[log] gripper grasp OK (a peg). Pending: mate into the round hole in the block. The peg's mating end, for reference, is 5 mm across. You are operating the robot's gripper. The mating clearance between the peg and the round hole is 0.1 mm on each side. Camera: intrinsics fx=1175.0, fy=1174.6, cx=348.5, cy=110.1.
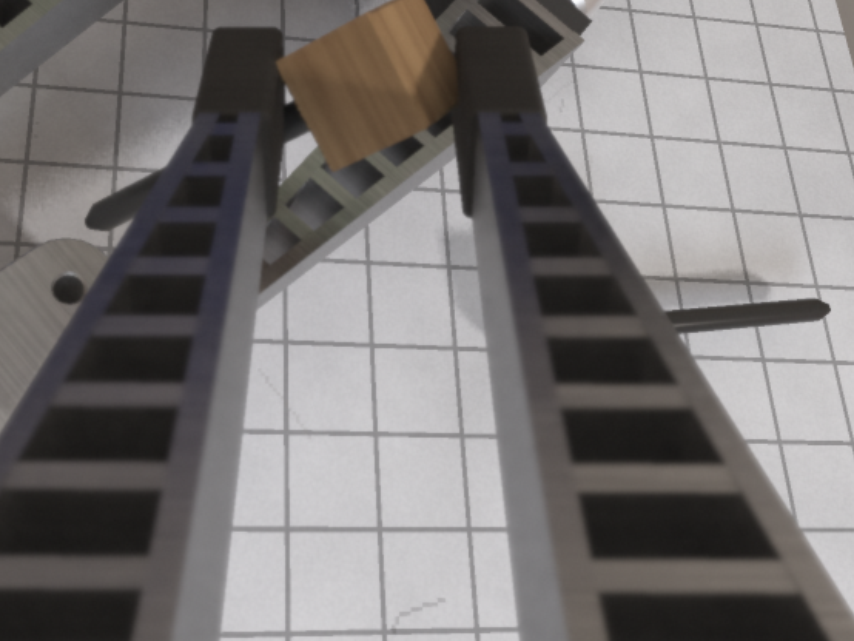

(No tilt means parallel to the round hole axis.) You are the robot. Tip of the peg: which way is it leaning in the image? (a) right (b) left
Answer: b
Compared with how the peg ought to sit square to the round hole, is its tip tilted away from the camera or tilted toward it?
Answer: Toward it
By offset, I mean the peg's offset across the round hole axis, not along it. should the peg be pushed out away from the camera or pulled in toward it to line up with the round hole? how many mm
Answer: pulled in toward the camera, 3 mm
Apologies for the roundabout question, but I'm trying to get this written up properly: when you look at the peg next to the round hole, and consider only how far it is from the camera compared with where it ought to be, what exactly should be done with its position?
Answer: Move it closer to the camera
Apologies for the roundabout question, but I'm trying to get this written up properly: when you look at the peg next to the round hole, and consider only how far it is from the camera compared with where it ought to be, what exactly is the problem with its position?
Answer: It's too far from the camera
